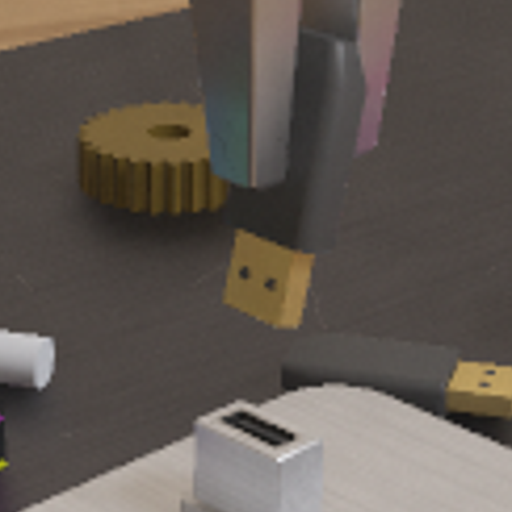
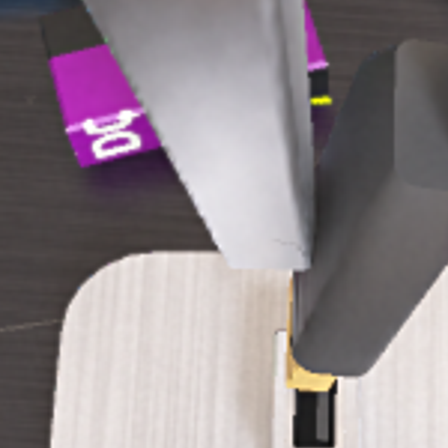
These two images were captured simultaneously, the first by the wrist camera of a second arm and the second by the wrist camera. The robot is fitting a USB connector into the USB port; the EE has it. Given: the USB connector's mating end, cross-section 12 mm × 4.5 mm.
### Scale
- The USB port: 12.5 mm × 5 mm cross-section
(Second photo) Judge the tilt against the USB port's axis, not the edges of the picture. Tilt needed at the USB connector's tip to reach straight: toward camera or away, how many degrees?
Toward, 2°
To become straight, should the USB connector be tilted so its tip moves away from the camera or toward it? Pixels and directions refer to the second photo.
It should be tilted so its tip moves toward the camera.
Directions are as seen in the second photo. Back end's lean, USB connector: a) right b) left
a
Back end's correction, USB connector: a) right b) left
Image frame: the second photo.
b
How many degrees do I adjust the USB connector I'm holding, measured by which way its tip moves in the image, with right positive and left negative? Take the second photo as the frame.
15°
